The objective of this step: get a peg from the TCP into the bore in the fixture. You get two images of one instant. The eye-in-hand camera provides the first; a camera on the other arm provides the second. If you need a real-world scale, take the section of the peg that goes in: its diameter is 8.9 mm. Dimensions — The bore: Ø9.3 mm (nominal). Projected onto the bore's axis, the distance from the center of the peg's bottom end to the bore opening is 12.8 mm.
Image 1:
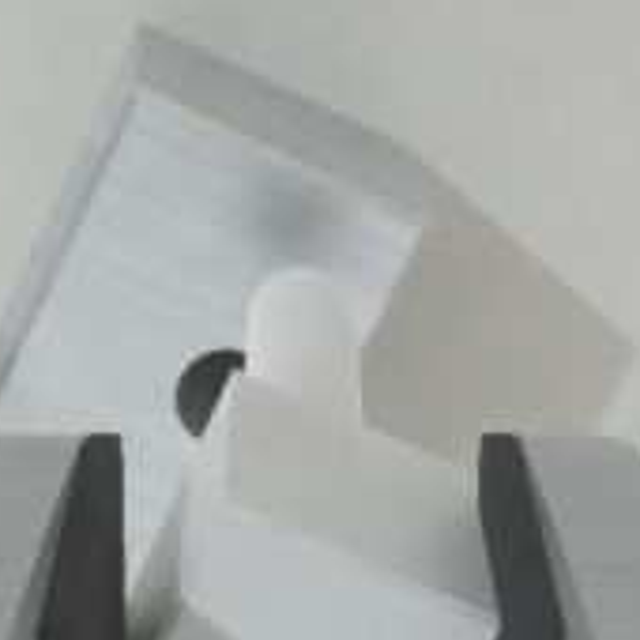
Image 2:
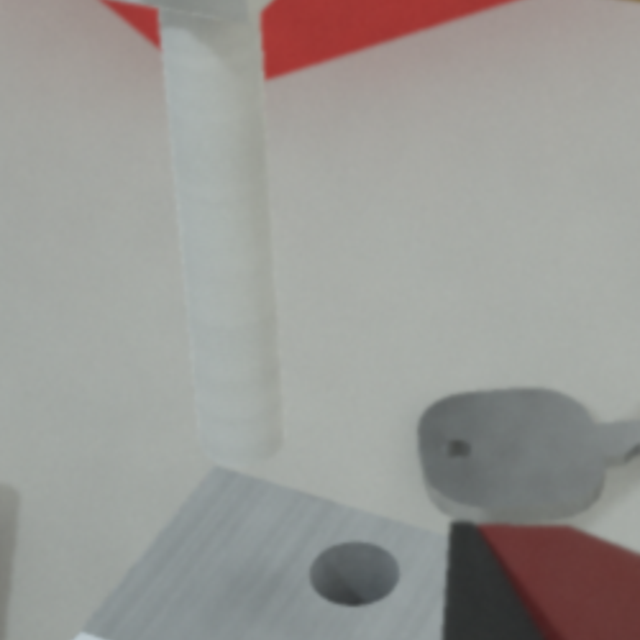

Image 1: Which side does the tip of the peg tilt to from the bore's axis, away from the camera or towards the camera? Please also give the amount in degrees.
Away, 1°
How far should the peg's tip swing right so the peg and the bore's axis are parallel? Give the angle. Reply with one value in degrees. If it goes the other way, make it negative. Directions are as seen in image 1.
-2
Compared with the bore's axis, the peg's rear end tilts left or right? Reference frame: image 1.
Left
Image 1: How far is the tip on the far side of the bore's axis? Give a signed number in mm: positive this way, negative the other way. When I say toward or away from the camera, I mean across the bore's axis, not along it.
-10.4
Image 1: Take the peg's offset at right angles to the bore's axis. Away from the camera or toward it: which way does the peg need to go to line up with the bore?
away
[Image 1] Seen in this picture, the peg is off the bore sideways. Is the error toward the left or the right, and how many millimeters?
Toward the right, 7.2 mm
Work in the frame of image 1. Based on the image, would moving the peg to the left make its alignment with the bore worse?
No
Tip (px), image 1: (302, 317)
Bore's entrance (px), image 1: (226, 398)
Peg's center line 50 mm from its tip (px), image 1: (302, 516)
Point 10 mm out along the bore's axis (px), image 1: (228, 433)
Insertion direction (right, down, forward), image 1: [-0.04, -0.32, 0.95]
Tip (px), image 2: (242, 436)
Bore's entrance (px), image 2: (354, 573)
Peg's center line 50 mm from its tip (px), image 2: (208, 5)
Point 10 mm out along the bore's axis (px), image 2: (352, 497)
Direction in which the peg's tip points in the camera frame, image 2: [0.03, 0.86, 0.50]
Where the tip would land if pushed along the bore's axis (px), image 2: (249, 533)
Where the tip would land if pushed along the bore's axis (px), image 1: (296, 278)
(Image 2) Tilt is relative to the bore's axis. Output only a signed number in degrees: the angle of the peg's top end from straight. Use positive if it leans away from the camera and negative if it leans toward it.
-2
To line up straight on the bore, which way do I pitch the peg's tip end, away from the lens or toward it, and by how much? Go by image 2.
Toward the lens, 2°
